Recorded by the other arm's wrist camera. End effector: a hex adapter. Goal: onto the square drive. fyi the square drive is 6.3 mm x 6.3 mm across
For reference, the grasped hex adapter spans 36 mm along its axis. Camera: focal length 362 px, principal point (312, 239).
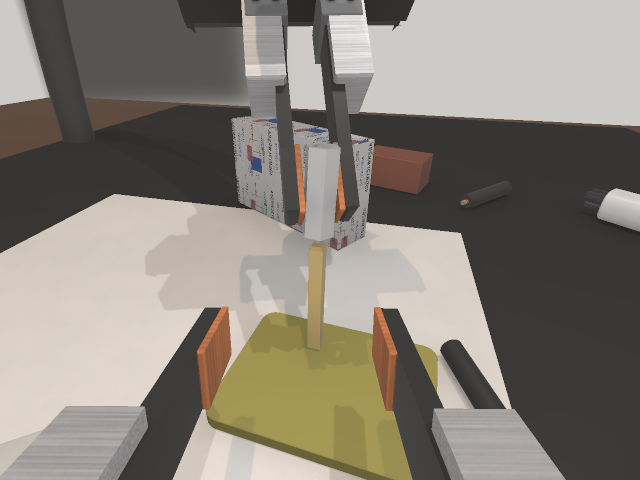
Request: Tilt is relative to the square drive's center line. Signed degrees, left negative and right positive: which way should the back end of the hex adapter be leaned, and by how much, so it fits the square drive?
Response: -2°
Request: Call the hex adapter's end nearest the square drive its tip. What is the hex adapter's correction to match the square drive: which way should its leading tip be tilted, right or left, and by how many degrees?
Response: Right, 2 degrees
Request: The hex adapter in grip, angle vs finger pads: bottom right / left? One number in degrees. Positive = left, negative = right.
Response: 4
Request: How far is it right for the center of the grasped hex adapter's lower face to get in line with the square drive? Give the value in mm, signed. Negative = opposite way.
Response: 0
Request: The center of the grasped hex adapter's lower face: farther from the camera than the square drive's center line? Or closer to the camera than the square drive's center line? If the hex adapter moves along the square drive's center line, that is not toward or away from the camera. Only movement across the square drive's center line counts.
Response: closer
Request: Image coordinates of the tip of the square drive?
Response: (317, 244)
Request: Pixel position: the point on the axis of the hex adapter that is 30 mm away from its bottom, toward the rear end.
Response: (322, 161)
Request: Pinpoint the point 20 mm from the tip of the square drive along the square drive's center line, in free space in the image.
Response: (319, 201)
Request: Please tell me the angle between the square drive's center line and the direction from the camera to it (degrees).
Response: 60°
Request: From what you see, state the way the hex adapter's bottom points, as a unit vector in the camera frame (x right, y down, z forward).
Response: [-0.05, 0.90, 0.43]
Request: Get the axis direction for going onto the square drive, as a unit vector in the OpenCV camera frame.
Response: [-0.02, 0.88, 0.48]
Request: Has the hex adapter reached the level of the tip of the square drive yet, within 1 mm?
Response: no
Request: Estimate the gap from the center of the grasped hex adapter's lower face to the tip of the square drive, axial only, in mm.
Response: 7 mm
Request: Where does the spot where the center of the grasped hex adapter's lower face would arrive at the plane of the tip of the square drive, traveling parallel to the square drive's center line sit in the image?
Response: (317, 249)
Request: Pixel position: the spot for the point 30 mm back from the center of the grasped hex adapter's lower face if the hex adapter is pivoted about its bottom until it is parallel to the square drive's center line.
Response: (319, 162)
